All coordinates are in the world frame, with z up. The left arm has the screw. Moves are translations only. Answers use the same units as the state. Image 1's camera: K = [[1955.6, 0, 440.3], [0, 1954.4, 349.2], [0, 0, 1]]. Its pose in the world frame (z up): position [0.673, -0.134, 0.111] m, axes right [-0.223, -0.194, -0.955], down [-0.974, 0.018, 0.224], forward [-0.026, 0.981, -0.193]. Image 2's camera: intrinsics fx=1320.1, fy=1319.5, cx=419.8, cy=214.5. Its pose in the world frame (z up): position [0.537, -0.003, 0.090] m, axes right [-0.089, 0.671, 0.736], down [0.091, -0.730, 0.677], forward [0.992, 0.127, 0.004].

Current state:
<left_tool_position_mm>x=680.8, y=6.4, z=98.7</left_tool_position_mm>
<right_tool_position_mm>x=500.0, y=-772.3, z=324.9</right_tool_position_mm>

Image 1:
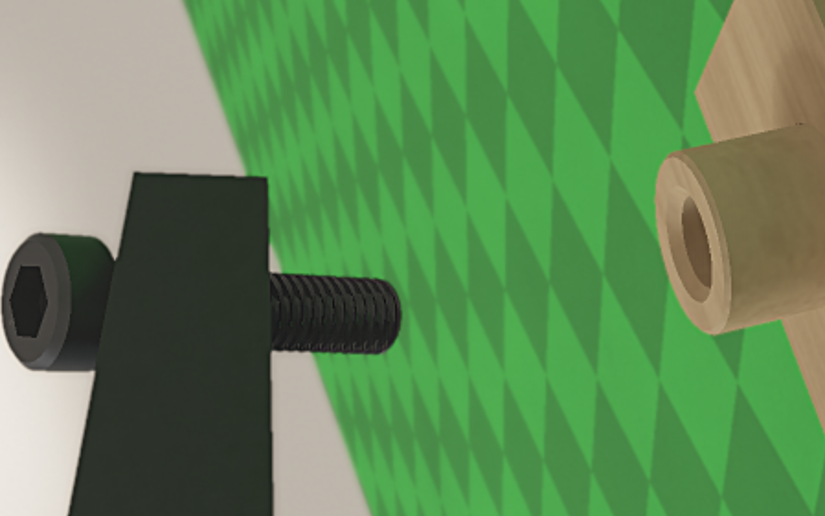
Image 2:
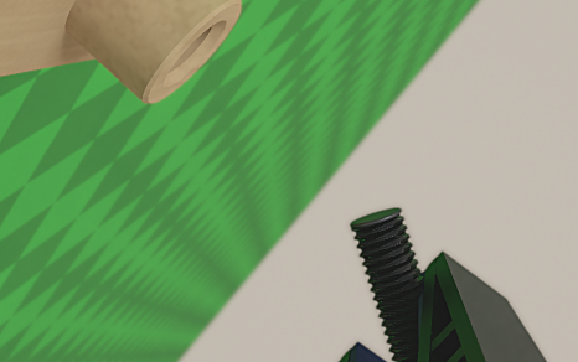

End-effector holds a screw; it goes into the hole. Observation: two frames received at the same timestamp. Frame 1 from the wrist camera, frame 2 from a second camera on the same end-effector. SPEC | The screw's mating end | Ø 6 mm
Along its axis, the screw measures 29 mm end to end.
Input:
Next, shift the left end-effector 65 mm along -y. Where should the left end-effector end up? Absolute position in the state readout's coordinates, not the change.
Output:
x=680.8, y=-58.6, z=98.7
